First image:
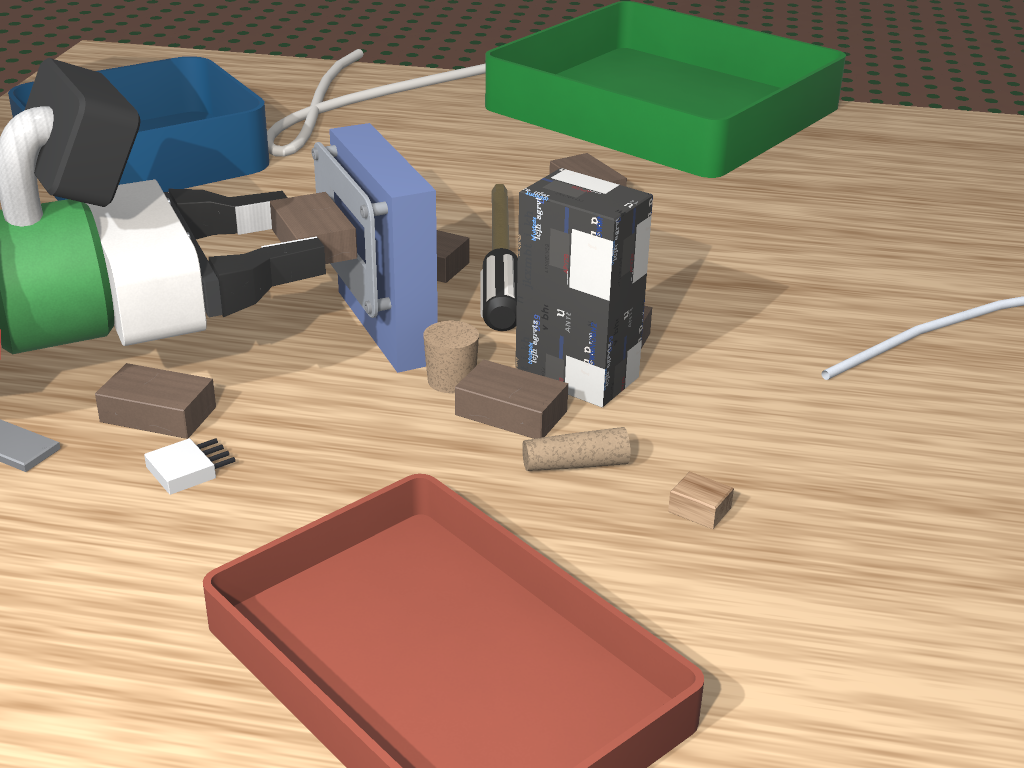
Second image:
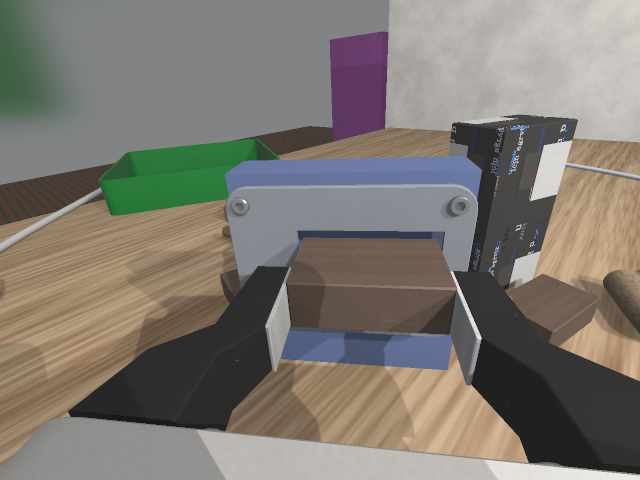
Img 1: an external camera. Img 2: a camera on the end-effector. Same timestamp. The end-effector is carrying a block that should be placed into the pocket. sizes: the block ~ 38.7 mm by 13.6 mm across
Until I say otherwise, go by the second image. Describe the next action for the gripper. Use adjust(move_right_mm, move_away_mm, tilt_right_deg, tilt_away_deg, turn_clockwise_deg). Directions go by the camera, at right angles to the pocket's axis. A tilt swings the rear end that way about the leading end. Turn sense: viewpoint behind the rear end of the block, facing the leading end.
adjust(0.0, 1.7, 0, 0, 0)
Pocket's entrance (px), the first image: (347, 227)
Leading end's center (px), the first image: (341, 224)
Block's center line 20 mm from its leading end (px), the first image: (295, 232)
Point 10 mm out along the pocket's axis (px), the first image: (324, 231)
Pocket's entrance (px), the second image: (367, 258)
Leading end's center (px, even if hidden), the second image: (368, 257)
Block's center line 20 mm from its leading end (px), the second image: (367, 297)
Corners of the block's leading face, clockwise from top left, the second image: (305, 238), (434, 239), (430, 277), (308, 273)
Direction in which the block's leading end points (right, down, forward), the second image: [0.13, -0.45, 0.88]
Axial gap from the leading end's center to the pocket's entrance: 2 mm
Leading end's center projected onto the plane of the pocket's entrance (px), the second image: (368, 253)
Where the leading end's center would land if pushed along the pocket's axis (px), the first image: (347, 223)
